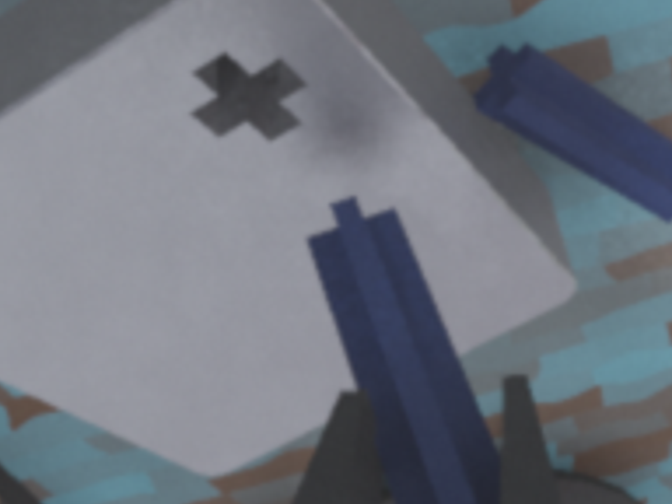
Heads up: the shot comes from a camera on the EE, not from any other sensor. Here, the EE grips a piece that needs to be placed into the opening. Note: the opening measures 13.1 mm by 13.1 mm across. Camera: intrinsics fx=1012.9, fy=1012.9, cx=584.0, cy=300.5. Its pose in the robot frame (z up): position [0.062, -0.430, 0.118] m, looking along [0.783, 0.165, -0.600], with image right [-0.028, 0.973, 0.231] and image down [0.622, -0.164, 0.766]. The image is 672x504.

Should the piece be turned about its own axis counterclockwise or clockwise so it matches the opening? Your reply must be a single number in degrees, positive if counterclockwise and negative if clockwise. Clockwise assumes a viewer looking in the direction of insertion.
+23
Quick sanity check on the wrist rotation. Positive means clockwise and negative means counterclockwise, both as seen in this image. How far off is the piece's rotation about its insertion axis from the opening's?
23°
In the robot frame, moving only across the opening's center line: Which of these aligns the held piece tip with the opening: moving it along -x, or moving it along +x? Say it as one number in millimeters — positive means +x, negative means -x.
-15.7
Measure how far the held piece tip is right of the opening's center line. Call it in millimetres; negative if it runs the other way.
+10.6
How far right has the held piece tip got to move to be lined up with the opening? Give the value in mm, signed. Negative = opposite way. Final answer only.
-10.6
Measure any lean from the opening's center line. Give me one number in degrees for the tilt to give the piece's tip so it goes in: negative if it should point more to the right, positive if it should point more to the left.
-10°
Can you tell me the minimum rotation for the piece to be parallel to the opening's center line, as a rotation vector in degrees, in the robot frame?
[10, 0, 0]
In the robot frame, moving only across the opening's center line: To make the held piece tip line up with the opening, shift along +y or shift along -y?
-y
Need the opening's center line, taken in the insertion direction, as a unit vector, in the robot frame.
[0.00, 0.00, -1.00]
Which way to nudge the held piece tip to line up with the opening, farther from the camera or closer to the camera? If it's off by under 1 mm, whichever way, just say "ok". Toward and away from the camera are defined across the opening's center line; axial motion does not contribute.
closer
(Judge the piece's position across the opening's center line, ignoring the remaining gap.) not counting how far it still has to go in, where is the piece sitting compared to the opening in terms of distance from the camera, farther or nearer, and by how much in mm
farther, 14.5 mm
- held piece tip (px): (353, 230)
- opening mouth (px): (248, 99)
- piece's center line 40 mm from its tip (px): (456, 501)
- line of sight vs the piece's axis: 47°
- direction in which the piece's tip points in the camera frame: [-0.39, -0.73, 0.56]
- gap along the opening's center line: 8.2 mm
